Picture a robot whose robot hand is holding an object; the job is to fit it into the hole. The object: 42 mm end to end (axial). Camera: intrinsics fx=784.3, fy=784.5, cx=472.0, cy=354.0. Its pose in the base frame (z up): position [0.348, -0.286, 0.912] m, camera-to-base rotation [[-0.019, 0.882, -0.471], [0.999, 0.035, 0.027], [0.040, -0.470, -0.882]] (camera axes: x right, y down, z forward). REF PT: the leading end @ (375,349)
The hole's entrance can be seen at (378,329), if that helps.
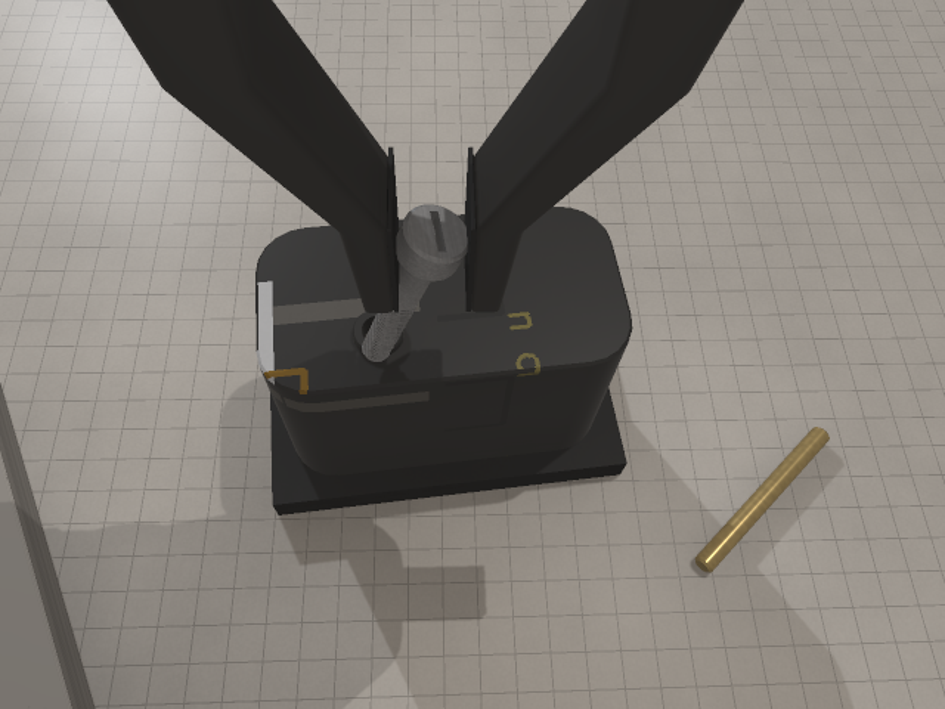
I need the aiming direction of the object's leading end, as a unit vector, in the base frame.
[0.00, -0.30, -0.95]
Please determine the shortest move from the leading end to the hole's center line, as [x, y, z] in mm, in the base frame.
[-5.3, 0.1, 0.0]
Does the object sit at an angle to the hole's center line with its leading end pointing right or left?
left
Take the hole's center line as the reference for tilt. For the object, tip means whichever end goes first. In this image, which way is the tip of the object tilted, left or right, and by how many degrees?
Left, 17.3 degrees
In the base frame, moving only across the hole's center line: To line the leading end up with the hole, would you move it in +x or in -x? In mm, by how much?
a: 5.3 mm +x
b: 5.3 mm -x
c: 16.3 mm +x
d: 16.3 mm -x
b
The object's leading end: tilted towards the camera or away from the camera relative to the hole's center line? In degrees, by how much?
away, 3.2°
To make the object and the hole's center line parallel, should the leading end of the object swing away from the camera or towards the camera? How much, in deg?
towards, 3.2°
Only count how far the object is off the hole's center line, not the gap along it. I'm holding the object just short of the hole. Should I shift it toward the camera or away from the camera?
I should shift it away from the camera.
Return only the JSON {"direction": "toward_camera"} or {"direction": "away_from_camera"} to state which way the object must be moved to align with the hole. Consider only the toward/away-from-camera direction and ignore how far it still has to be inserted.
{"direction": "away_from_camera"}
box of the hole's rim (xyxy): [361, 315, 394, 344]
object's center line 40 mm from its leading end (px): (434,239)
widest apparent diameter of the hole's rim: 33 px
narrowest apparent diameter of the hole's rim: 28 px
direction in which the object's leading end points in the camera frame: [-0.34, 0.44, 0.83]
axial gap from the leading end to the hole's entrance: 1.0 mm
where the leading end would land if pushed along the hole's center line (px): (375,351)
